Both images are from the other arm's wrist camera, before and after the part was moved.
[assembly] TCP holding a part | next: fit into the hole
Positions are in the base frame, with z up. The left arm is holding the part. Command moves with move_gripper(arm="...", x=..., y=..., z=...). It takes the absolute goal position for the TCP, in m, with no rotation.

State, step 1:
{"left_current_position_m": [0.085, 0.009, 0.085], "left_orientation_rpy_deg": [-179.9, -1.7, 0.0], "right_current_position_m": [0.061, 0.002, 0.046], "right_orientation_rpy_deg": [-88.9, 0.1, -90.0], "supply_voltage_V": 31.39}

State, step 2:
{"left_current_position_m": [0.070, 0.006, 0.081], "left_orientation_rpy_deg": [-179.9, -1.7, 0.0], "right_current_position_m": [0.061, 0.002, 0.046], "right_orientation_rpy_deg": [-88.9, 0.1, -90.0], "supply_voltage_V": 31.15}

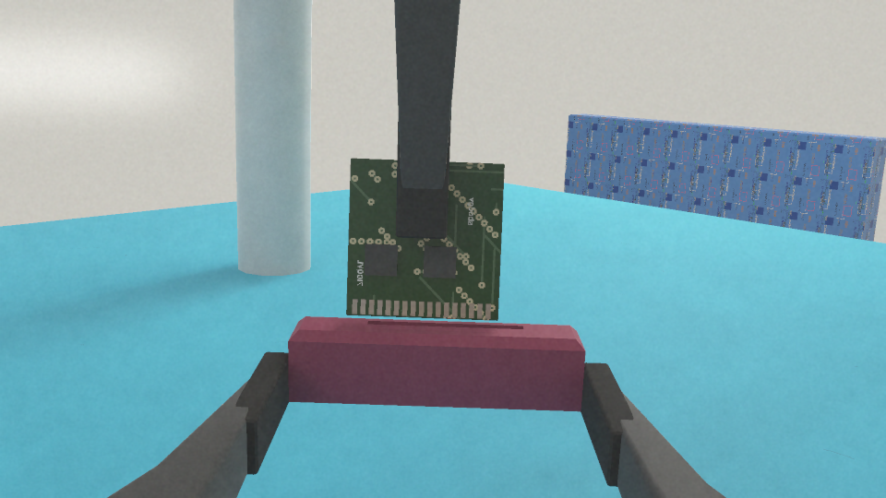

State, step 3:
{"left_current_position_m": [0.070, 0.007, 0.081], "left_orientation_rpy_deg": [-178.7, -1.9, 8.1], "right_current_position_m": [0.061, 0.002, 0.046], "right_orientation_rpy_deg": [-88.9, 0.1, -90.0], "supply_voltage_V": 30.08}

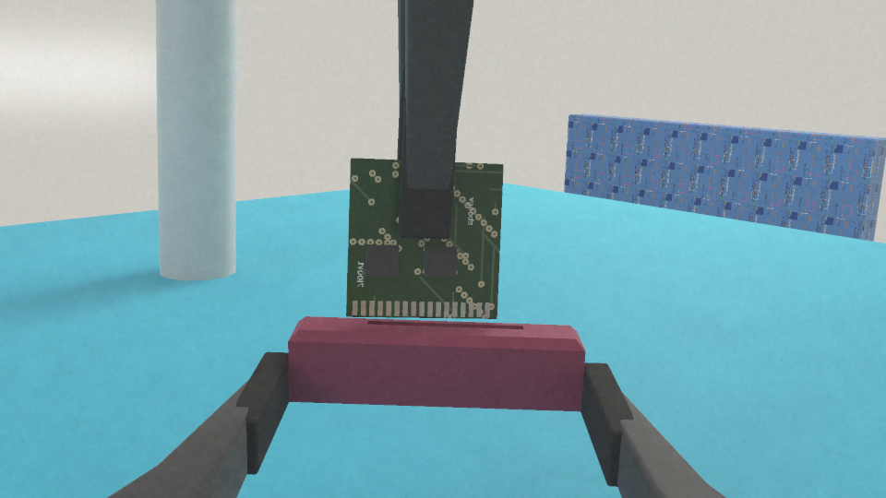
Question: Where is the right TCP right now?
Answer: [0.061, 0.002, 0.046]
